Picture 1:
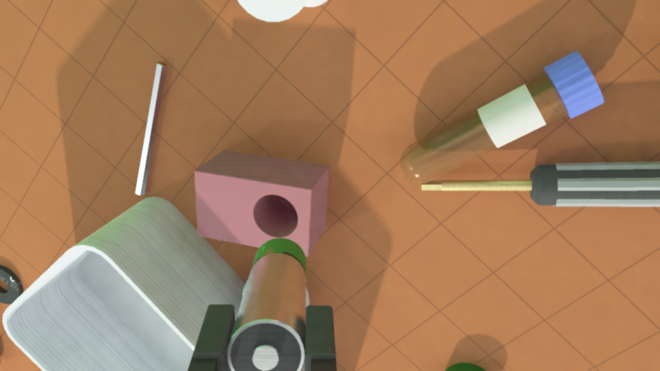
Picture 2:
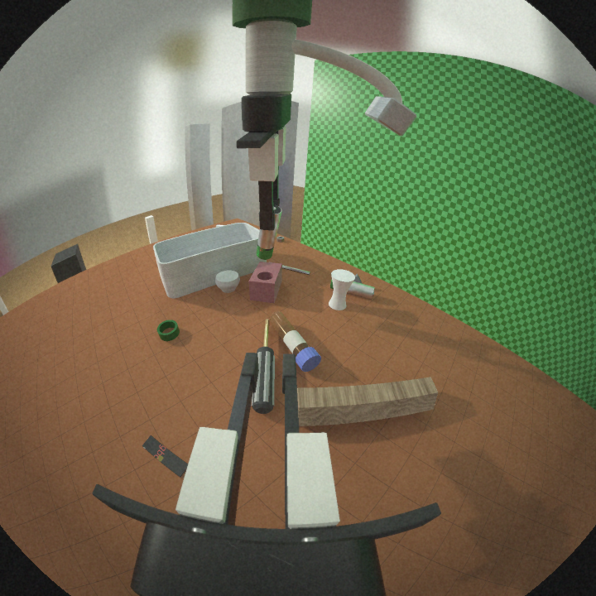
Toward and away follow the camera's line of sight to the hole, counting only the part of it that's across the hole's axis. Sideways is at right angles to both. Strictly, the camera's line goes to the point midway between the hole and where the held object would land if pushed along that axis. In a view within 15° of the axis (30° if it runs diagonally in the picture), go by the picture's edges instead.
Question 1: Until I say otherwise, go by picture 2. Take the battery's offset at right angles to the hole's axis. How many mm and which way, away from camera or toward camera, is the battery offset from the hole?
18.4 mm toward the camera.

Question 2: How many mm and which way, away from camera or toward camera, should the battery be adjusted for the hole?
18.4 mm away from the camera.

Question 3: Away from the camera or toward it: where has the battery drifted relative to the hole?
Toward it

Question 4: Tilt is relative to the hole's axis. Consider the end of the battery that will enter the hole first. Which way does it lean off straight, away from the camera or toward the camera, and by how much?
Away from the camera, 18°

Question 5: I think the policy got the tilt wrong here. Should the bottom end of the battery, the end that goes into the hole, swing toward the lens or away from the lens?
toward

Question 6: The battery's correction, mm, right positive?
1.1 mm

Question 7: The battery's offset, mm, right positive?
-1.1 mm

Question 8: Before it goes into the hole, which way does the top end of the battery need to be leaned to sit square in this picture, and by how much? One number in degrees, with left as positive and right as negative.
7°
